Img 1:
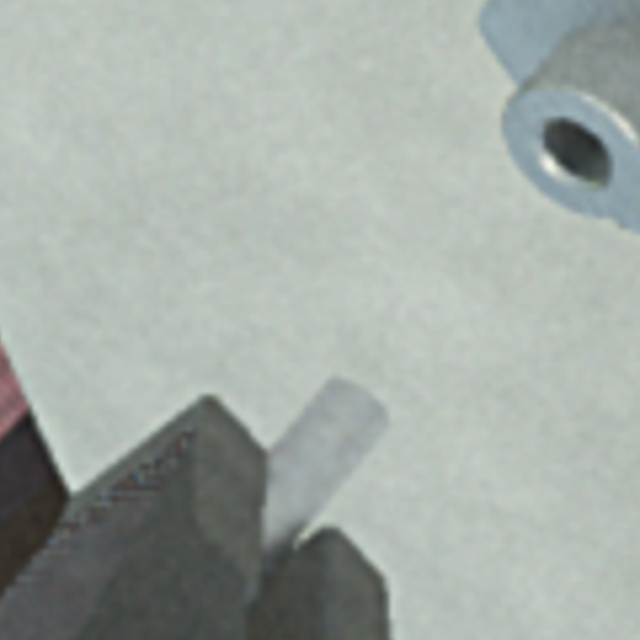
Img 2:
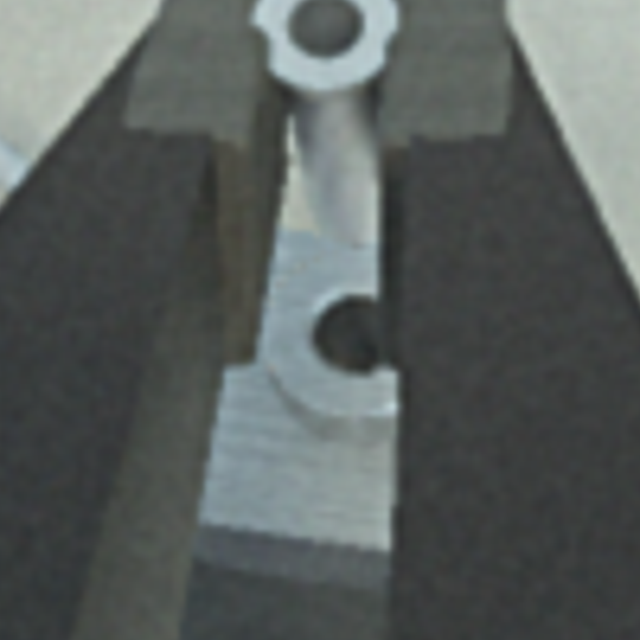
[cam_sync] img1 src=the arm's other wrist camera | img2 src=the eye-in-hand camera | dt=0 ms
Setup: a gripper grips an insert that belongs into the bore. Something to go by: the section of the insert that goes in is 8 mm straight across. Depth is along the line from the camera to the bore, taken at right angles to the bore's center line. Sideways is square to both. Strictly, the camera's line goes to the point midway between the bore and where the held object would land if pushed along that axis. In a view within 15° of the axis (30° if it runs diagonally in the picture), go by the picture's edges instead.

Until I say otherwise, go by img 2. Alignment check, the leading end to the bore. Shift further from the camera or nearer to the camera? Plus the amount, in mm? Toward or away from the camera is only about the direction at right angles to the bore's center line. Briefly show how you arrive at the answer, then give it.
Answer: Img 2: leading end at [353, 203], bore at [356, 330]
Img 1: leading end at [358, 404], bore at [572, 154]
Let g be the gap along the axis, d the offset away from img 2's camera, and s the offset to the right in img 2
s ≈ 1.2 mm
In img 2 it looks 11.5 mm out along the axis: 0.31 g + 0.95 d - 0.01 s = 11.5
In img 1 it looks 33.2 mm out along the axis: 0.78 g + 0.62 d - 0.11 s = 33.2
Solving: g = 44.7 mm, d = -2.5 mm
Answer: 2.5 mm further
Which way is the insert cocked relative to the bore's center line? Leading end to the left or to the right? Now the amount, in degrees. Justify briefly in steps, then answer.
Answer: Leading end at [353, 203]
30 mm back along its center line: [329, 49]
If it were straight, that would be at [337, 60]
The difference has a component of 6.8 px to the left
At about 13.27 px/mm, that's 6.8 / 13.27 = 0.5 mm
Its back end leans asin(0.5 / 30) = 1° that way, so its leading end points to the right
Answer: 1° right
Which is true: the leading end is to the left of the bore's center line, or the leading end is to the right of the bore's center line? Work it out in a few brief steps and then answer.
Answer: Leading end at [353, 203], bore at [356, 330]
Gap along the axis ≈ 44.9 mm
Pushed straight in, it lands at [369, 350]
Its miss has a component of 11.2 px to the right
Scale that way ≈ 9.36 px/mm
Offset = 11.2 / 9.36 = 1.2 mm
Answer: Right
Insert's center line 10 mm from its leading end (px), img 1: [299, 474]
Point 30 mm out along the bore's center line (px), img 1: [435, 323]
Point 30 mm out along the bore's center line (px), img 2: [343, 236]
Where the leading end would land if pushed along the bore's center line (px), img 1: [576, 139]
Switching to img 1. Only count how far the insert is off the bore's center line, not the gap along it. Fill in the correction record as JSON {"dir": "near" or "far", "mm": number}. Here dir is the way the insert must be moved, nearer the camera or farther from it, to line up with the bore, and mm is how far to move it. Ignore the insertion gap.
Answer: {"dir": "far", "mm": 2.6}
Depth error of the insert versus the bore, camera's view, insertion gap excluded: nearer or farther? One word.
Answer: nearer
